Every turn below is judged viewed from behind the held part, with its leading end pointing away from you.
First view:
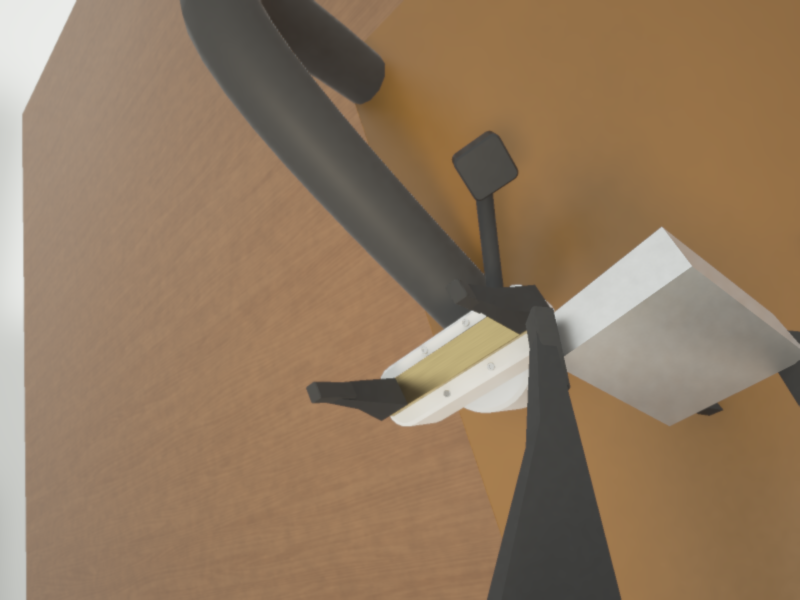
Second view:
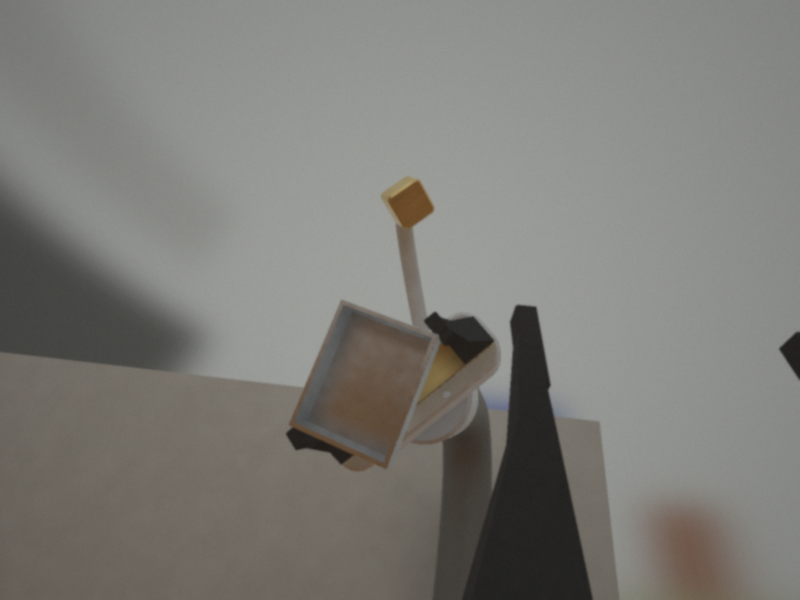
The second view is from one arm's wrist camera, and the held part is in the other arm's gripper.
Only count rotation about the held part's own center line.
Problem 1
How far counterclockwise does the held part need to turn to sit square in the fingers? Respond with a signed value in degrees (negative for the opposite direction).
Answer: 30
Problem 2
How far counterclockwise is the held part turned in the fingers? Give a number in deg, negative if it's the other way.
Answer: -30
